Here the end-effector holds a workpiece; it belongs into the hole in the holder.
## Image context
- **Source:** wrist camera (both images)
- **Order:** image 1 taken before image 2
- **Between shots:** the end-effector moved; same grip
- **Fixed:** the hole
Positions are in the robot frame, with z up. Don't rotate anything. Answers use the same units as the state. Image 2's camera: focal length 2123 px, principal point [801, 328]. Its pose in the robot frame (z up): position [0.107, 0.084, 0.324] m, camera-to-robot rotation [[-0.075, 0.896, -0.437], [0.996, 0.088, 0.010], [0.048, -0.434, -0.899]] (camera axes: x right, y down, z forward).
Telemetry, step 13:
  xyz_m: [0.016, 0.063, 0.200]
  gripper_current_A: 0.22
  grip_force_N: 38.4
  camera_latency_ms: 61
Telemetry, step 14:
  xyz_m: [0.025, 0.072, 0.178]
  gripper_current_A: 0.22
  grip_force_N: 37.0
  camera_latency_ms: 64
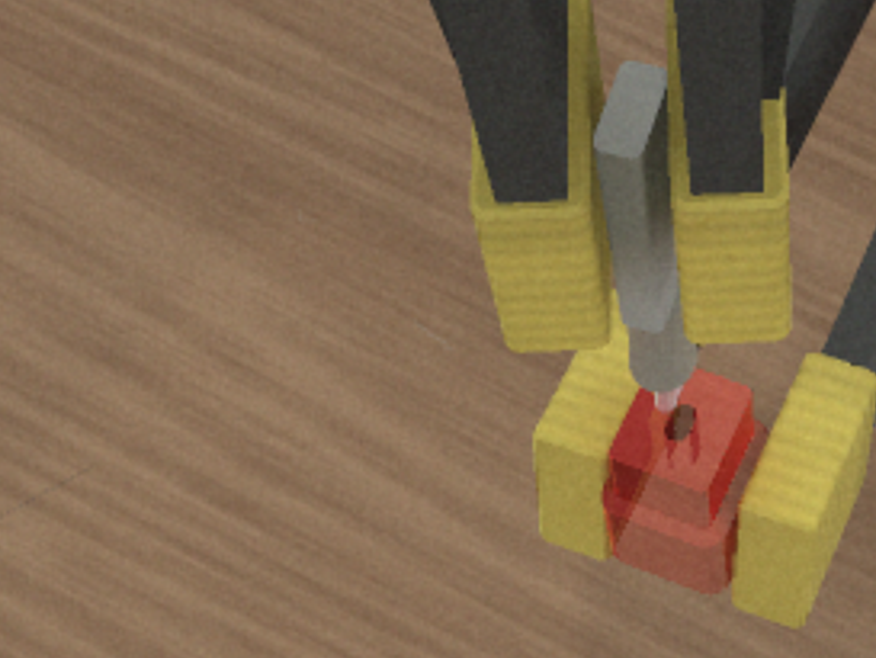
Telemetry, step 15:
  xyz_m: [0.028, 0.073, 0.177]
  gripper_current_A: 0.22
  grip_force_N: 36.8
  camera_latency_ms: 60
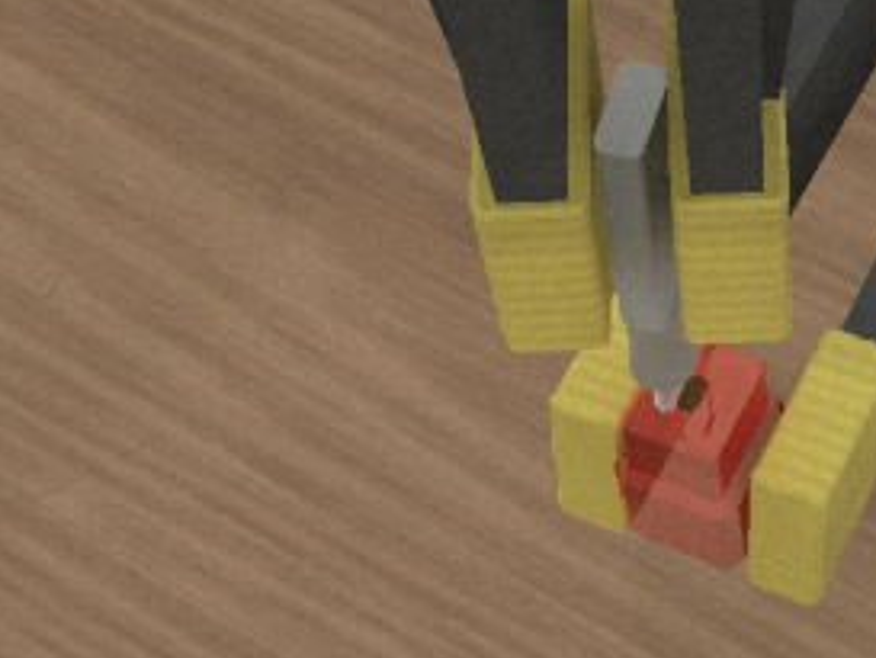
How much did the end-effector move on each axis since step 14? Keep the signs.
[0.003, 0.001, -0.001]
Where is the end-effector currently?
[0.028, 0.073, 0.177]
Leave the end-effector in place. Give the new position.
[0.028, 0.073, 0.177]
